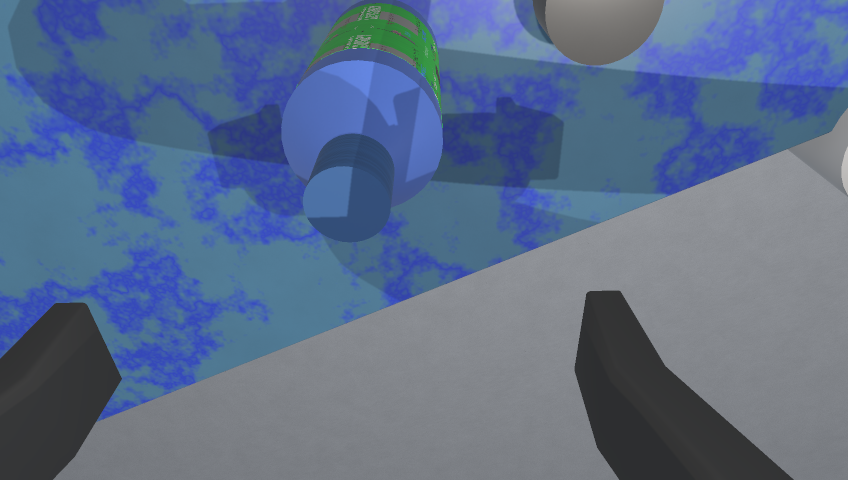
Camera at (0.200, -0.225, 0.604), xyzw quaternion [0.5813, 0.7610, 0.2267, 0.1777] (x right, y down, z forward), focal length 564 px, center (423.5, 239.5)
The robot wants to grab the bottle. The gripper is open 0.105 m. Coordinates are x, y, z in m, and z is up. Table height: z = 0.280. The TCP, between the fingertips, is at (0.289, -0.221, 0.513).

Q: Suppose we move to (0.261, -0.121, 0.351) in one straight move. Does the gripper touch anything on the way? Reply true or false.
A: true
